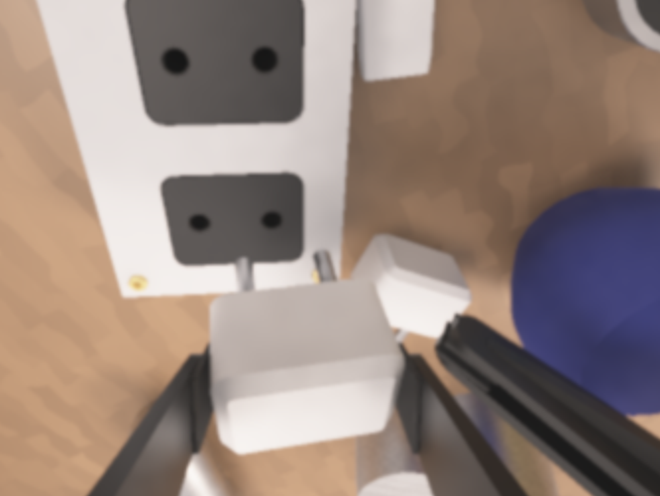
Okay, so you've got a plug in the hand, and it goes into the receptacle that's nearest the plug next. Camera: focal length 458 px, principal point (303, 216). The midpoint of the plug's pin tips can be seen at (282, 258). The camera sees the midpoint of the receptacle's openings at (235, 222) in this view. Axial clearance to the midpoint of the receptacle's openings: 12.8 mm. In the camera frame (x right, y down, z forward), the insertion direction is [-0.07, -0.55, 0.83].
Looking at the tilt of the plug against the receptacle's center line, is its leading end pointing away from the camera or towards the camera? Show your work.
If it were straight, the plug would be seen about 39° from end-on
It's seen about 44° from end-on
Its back end leans 44 - 39 = 5° away from the camera, so its leading end points towards the camera
Answer: Towards

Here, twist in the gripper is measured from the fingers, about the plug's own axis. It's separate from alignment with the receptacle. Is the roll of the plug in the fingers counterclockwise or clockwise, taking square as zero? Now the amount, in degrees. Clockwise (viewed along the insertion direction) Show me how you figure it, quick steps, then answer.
Across its leading end, its midline runs from (235, 263) to (329, 253)
Square in the fingers, that would run from (235, 264) to (329, 253)
So it's rolled about 1° clockwise
Answer: 1° clockwise

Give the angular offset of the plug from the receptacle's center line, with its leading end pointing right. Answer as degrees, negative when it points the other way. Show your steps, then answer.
Leading end at (282, 258)
30 mm back along its center line: (302, 364)
If it were straight, that would be at (287, 357)
The difference has a component of 16.2 px right
At about 5.18 px/mm, that's 16.2 / 5.18 = 3.1 mm
Its back end leans asin(3.1 / 30) = 6° that way, so its leading end points left
Answer: -6

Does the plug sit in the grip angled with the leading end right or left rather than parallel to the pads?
Left

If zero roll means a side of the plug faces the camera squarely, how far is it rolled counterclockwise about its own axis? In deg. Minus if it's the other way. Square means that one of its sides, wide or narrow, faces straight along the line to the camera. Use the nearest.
-7

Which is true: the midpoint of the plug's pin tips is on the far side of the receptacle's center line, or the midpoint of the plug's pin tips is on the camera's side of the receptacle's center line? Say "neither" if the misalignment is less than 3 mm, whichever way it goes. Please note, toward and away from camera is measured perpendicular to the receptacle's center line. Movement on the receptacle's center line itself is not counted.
neither
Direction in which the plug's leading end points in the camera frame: [-0.16, -0.62, 0.77]
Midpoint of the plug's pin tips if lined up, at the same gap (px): (232, 252)
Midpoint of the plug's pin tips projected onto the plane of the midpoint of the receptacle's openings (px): (281, 228)
